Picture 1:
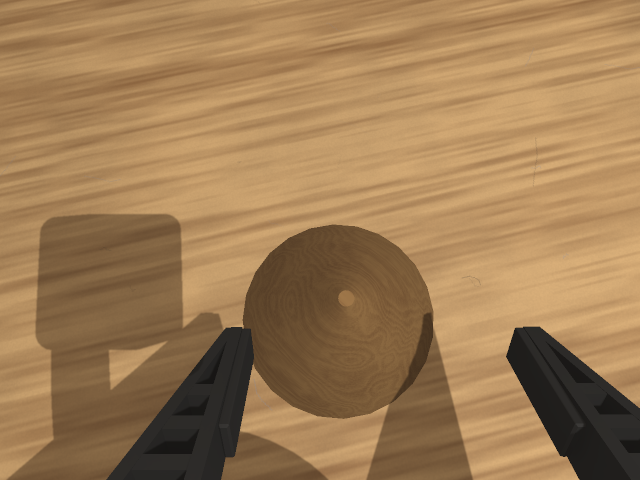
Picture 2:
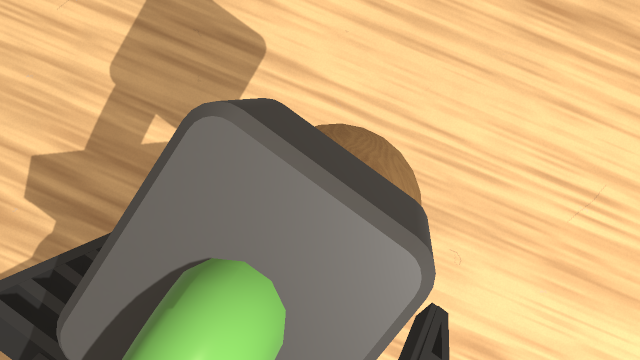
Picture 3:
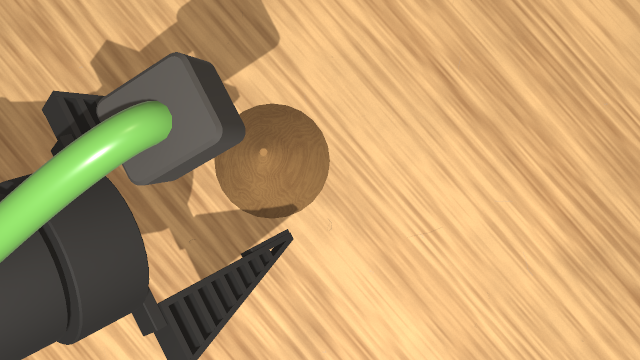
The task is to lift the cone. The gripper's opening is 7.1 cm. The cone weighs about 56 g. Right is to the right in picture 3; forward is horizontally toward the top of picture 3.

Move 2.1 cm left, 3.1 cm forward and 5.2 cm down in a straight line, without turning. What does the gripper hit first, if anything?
The cone
